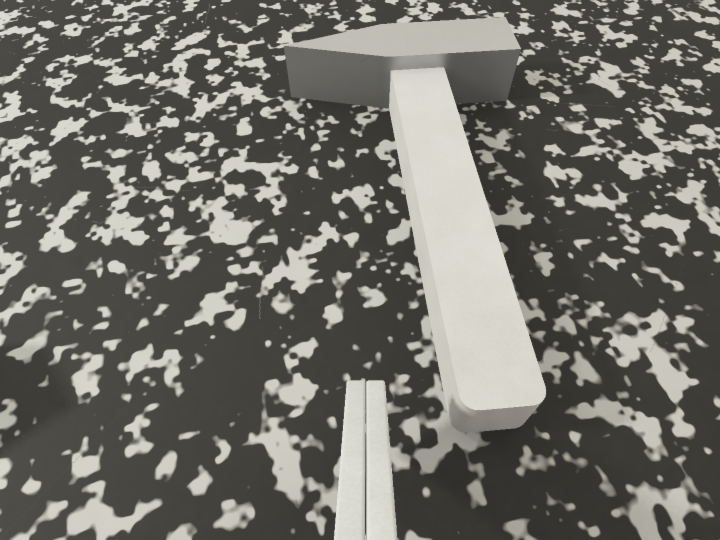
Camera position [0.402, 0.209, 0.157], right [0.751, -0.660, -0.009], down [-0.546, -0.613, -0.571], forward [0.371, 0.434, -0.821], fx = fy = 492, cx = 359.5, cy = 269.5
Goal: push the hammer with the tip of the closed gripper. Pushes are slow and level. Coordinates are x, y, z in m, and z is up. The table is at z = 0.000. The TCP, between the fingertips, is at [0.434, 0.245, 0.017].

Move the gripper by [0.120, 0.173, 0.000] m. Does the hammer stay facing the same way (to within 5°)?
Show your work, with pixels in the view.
The push goes from [365, 412] to [318, 24].
In the view, it goes mostly up.
The center of mass is at [421, 75]. Projected to the push's height, it's at [422, 69].
The push's line passes left of the center of mass.
Pushing up, left of the center of mass, turns it clockwise.
Answer: No

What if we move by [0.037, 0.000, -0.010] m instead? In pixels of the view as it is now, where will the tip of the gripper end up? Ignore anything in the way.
[449, 349]
